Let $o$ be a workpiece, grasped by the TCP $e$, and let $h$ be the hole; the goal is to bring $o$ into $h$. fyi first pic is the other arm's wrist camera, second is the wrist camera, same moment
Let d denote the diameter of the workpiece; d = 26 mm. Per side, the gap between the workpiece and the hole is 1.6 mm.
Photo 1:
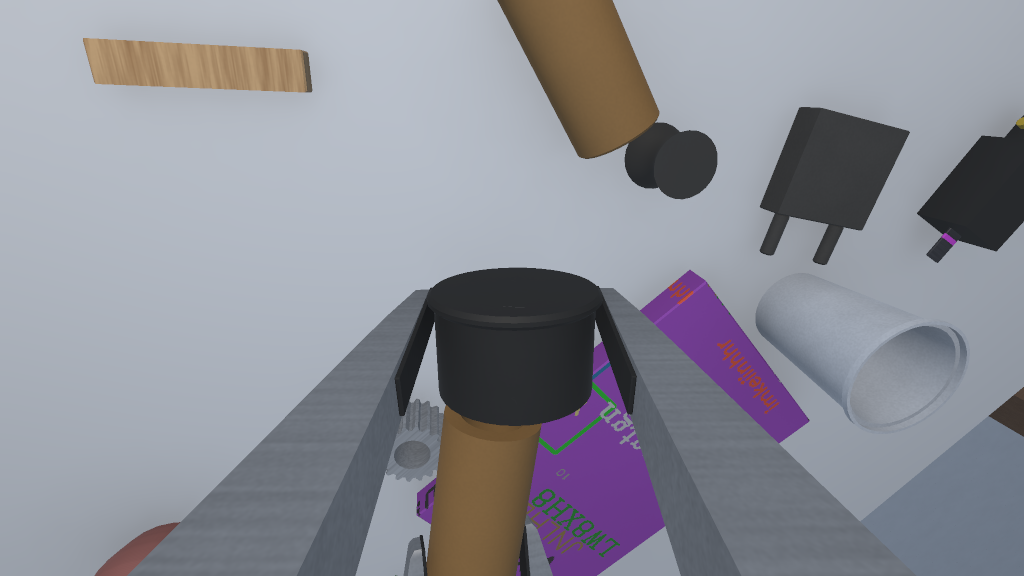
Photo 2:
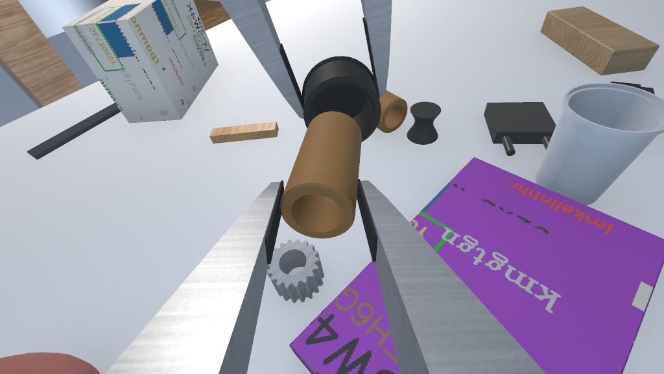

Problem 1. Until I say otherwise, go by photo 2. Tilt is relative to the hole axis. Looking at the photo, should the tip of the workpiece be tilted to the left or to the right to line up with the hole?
To the left.
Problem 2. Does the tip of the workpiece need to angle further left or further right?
Further left
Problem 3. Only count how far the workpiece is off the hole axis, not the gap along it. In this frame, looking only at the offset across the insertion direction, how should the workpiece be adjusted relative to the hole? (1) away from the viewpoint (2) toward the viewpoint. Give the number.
2
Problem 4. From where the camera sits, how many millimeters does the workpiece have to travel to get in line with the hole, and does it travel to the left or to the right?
5.1 mm, to the right
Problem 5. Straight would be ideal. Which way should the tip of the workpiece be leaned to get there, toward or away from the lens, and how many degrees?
Toward the lens, 1.9°
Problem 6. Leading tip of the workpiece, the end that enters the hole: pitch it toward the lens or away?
Toward the lens
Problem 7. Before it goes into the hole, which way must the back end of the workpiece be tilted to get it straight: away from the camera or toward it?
The back end must be tilted 1.9° away from the camera.
